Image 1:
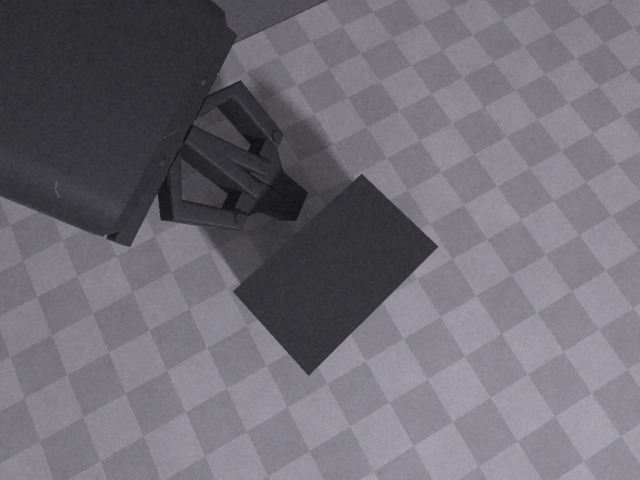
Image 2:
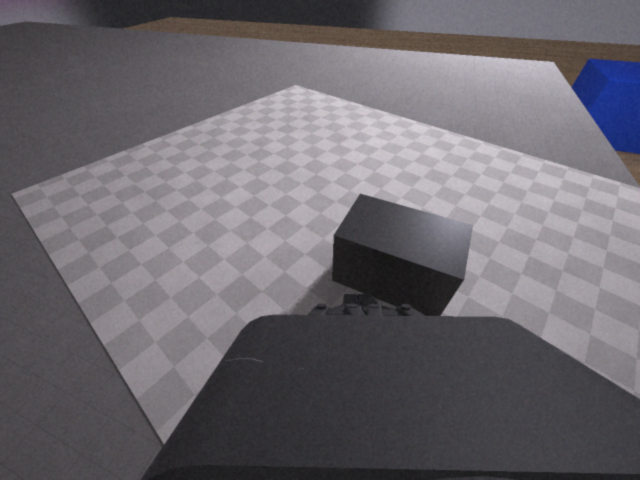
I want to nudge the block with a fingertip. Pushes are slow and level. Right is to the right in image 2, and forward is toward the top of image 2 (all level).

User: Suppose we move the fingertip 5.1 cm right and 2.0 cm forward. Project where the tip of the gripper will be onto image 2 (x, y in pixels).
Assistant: (434, 278)

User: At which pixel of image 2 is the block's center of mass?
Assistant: (396, 255)

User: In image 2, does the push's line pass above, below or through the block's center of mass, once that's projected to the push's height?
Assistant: Below it

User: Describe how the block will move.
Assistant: It slides, and turns counterclockwise by about 35° (seen from above).
